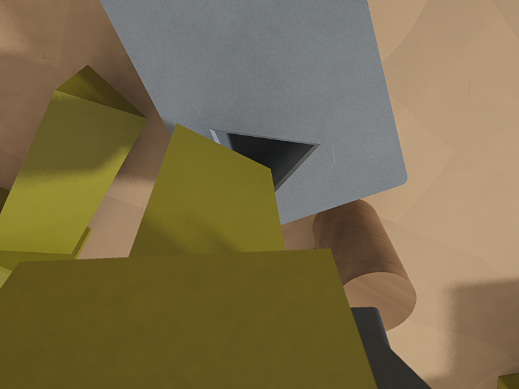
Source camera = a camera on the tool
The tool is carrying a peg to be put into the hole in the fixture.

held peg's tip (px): x=211, y=171
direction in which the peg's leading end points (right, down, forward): [-0.05, -0.48, 0.88]
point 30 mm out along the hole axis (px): x=264, y=215
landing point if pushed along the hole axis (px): x=213, y=158

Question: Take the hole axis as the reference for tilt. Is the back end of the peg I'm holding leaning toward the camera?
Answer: Yes.

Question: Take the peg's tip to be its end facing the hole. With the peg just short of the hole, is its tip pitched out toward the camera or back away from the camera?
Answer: Back away from the camera

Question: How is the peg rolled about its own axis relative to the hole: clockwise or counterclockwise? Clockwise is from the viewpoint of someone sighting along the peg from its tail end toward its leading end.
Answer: clockwise

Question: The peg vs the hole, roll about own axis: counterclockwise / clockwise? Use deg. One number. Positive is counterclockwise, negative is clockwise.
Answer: -20

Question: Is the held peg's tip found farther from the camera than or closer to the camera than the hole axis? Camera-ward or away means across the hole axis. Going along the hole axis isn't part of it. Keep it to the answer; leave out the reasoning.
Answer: closer

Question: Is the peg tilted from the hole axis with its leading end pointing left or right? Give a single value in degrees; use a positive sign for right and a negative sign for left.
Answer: -1
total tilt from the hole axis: 2 degrees
